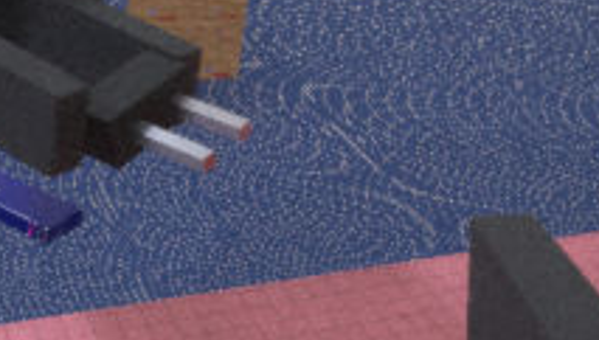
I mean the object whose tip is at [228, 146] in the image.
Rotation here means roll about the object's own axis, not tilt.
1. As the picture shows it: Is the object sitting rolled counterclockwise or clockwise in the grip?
Counterclockwise

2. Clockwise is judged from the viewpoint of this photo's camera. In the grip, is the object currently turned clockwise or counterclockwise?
Counterclockwise

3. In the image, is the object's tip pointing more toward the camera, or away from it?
Toward

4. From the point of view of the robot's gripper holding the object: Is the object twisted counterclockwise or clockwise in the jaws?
Clockwise
